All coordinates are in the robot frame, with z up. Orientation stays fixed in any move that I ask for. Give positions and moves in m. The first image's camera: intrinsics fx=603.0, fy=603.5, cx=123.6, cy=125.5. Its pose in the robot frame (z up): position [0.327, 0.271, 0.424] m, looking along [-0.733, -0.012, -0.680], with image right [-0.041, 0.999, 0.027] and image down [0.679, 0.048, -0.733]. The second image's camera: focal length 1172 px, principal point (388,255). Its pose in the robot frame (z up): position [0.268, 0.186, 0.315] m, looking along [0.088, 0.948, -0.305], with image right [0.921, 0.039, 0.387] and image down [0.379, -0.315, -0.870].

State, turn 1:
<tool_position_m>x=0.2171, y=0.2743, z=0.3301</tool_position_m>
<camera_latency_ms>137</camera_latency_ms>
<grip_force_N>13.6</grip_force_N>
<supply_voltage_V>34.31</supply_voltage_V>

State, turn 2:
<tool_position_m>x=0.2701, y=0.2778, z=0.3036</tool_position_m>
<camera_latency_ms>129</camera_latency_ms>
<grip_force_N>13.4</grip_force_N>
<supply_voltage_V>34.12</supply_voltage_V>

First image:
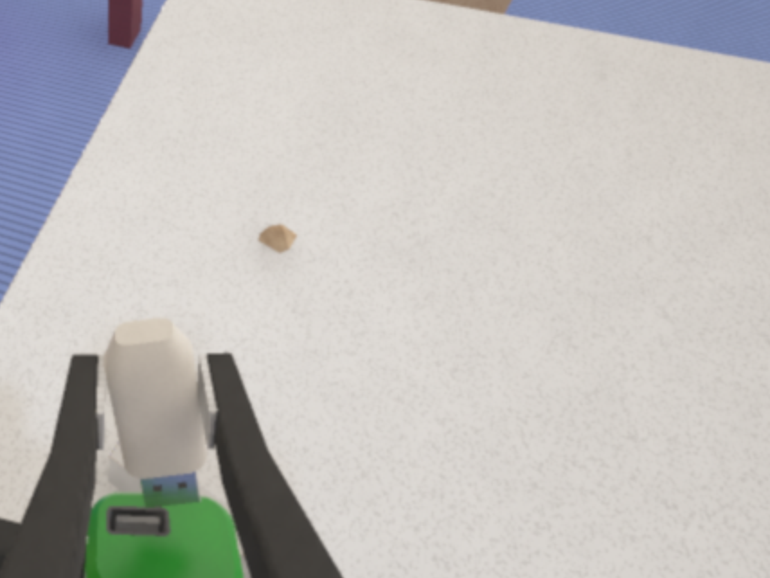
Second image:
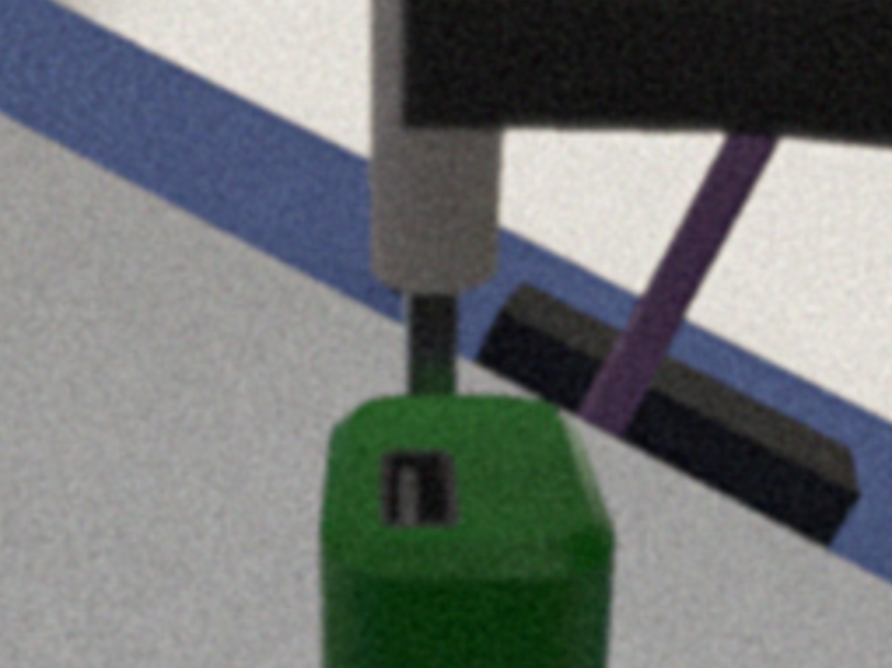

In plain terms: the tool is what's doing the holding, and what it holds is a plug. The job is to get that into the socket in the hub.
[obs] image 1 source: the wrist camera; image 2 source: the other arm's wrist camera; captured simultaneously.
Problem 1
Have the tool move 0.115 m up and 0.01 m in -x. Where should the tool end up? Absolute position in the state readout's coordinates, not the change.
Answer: x=0.2601, y=0.2778, z=0.4186
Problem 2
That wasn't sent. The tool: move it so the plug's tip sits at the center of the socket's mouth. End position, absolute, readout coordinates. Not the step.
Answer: x=0.2729, y=0.2708, z=0.2949
